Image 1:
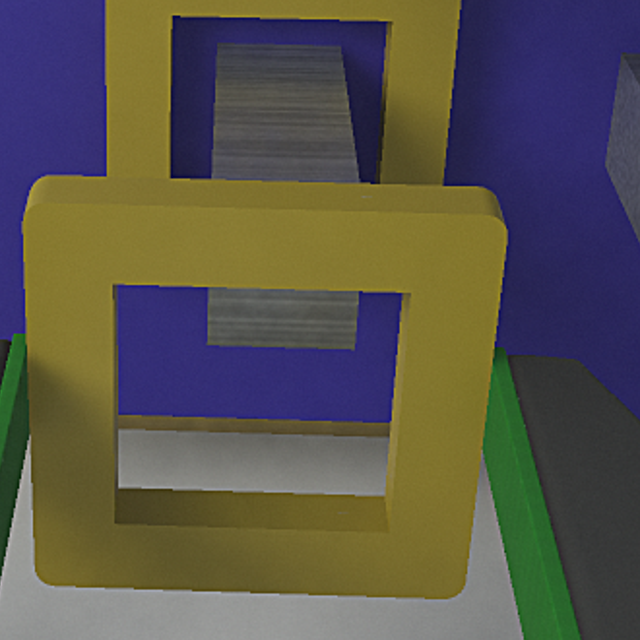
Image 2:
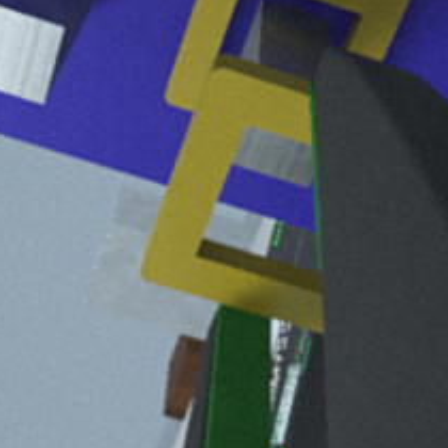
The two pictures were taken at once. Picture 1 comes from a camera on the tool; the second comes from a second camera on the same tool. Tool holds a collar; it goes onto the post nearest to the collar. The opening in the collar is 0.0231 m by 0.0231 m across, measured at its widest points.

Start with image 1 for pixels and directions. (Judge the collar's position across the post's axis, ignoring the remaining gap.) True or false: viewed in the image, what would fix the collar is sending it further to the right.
True
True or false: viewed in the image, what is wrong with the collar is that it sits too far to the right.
False
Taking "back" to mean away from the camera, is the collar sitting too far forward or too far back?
too far back
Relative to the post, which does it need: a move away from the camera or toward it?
toward
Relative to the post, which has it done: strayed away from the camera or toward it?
away
